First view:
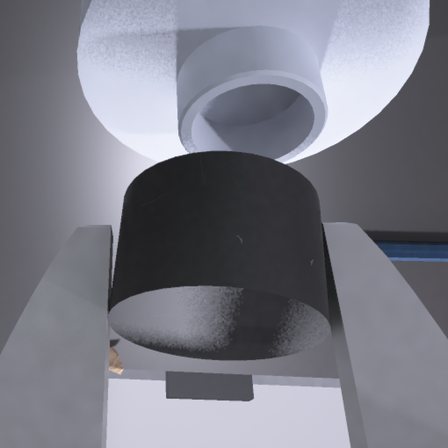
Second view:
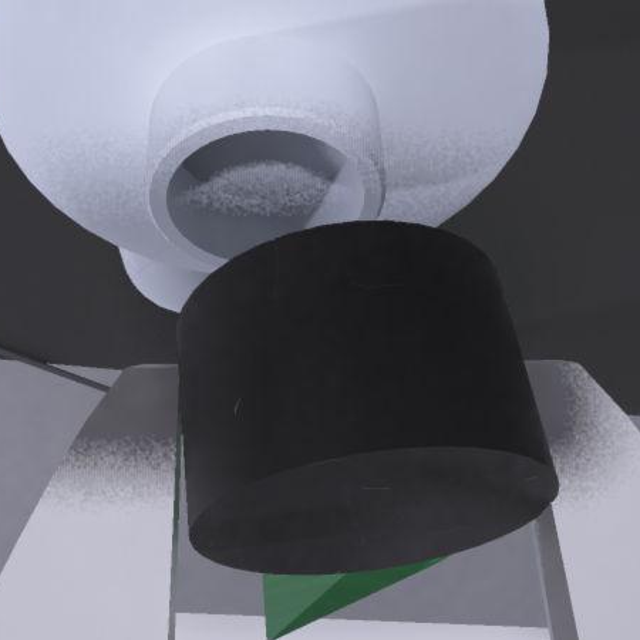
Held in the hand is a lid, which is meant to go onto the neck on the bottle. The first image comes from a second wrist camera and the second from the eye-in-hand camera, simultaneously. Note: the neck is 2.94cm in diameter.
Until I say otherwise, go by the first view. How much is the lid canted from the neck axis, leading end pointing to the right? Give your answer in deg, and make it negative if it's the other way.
5

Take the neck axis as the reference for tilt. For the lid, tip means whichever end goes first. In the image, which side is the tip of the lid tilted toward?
Right

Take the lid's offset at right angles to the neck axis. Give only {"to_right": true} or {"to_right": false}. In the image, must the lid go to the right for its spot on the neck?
{"to_right": true}

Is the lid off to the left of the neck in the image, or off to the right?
It's off to the left.

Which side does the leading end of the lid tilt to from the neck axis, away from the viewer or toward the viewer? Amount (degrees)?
1° away
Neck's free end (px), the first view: (251,128)
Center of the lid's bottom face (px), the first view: (218,210)
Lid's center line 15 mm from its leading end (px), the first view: (216,285)
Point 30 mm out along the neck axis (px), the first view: (268,264)
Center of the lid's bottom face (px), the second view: (336,323)
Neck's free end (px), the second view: (265,204)
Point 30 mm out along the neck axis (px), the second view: (269,424)
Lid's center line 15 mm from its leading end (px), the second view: (358,447)
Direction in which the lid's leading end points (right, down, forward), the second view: [-0.09, -0.88, 0.47]
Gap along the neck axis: 18.3 mm
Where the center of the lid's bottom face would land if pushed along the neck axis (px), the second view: (328,196)
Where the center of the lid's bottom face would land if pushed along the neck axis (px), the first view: (212,133)

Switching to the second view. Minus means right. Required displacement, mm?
7.7 mm
